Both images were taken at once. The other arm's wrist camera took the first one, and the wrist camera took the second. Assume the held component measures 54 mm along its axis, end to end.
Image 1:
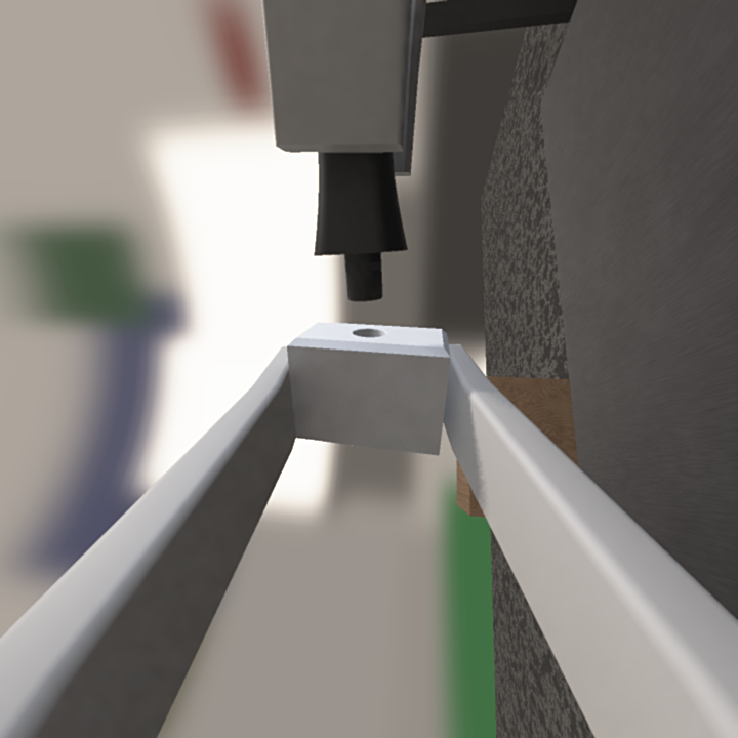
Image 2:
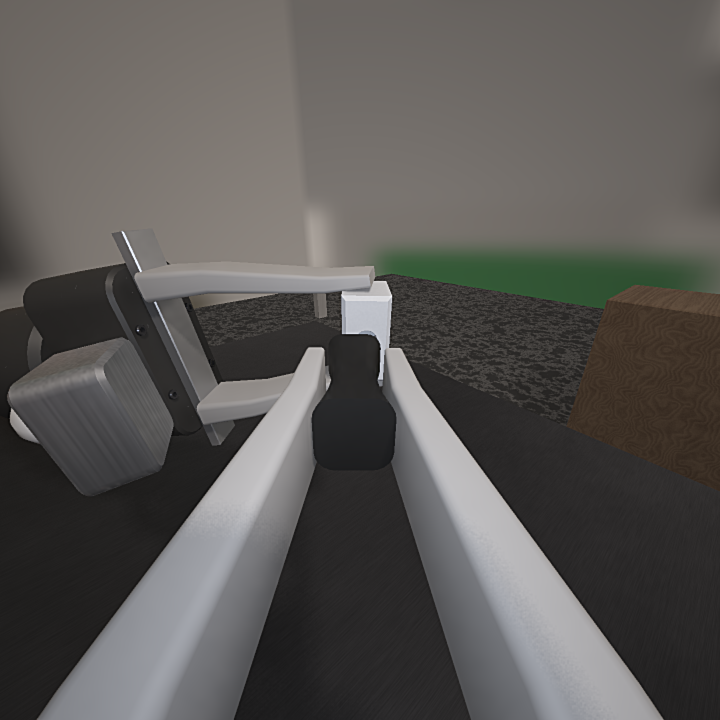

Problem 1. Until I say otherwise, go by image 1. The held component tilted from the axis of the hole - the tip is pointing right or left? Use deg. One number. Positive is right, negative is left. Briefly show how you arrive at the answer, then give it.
Tip at [365, 298]
20 mm back along its center line: [359, 201]
If it were straight, that would be at [366, 201]
The difference has a component of 7.0 px left
At about 4.82 px/mm, that's 7.0 / 4.82 = 1.5 mm
Its rear end leans asin(1.5 / 20) = 4° that way, so its tip points right
Answer: 4

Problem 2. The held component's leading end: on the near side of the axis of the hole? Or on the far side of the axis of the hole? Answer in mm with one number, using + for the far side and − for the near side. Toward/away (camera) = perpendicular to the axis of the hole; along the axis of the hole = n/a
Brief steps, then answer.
Image 1: tip at [365, 298], hole at [369, 332]
Image 2: tip at [354, 349], hole at [366, 340]
Let g be the gap along the axis, d the offset away from image 1's camera, and s the offset to the right in image 1
s ≈ -1.1 mm
In image 1 it looks 7.7 mm out along the axis: 0.96 g + 0.27 d = 7.7
In image 2 it looks -4.9 mm across the axis (right is positive): 1.0 d + 0.09 s = -4.9
Solving: g = 9.4 mm, d = -4.8 mm
Answer: -4.8

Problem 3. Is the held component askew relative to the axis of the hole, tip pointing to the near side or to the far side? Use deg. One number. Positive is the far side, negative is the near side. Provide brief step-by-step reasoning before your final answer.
Tip at [365, 298]
20 mm back along its center line: [359, 201]
If it were straight, that would be at [366, 201]
The difference has a component of 0.2 px to the far side
At about 0.56 px/mm, that's 0.2 / 0.56 = 0.4 mm
Its rear end leans asin(0.4 / 20) = 1° that way, so its tip points to the near side
Answer: -1
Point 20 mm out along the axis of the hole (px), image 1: [370, 249]
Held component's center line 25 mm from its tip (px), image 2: [354, 378]
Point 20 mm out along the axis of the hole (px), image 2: [368, 363]
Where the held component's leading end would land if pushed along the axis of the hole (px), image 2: [354, 340]
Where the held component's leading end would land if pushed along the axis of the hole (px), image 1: [365, 337]

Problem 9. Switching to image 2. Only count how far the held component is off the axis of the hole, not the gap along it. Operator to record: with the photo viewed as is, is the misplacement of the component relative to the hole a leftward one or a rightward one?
Leftward

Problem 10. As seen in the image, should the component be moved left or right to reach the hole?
Right
